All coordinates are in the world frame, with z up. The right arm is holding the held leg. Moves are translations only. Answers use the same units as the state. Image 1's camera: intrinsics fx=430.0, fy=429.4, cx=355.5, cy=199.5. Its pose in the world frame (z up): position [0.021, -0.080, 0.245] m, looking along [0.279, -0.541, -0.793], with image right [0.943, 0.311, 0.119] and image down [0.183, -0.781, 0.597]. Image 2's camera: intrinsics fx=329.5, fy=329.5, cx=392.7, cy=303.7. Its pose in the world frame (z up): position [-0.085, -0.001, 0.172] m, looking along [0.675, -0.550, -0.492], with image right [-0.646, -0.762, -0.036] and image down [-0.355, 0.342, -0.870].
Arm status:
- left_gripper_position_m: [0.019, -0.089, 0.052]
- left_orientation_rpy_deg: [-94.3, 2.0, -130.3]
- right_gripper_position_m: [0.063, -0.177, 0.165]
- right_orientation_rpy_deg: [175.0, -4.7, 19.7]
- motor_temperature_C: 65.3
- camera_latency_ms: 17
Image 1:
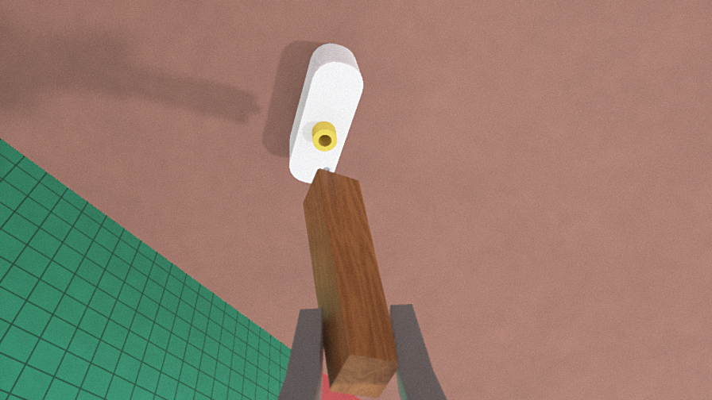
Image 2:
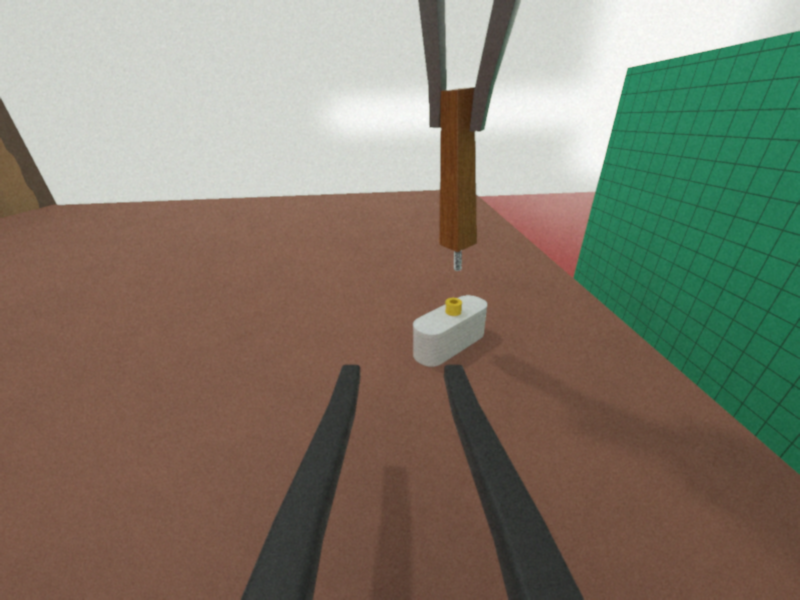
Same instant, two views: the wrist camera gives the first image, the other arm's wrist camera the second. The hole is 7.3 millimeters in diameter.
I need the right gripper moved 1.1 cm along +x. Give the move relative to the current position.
[0.011, 0.000, 0.000]
